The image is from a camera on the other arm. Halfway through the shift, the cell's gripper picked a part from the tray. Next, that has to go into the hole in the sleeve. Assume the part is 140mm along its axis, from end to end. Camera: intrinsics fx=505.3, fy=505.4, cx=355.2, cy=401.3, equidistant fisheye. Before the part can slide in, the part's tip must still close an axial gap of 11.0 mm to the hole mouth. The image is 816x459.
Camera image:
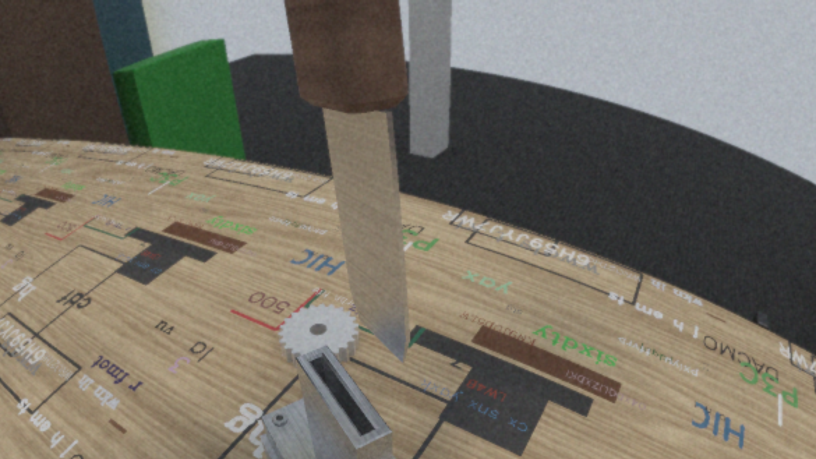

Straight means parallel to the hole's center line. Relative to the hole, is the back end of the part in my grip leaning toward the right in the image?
No
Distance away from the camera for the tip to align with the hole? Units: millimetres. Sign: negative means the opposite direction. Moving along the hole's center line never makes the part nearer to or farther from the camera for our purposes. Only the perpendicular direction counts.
-5
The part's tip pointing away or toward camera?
toward
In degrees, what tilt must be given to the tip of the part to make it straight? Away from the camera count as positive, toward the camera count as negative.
+6.2°
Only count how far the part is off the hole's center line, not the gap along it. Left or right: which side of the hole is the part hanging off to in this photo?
right
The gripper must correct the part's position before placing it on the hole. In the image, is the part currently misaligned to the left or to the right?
To the right
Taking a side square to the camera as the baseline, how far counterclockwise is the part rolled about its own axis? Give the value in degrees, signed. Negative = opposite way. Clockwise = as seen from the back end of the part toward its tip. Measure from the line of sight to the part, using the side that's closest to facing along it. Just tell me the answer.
26.2
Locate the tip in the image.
(381, 340)
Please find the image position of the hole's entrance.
(340, 391)
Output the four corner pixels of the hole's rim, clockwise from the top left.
(309, 359), (321, 354), (375, 427), (361, 433)
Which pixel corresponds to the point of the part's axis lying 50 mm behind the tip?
(354, 118)
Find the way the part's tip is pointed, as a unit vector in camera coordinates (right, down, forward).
[0.12, 0.71, 0.69]
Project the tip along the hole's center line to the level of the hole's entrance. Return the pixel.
(381, 373)
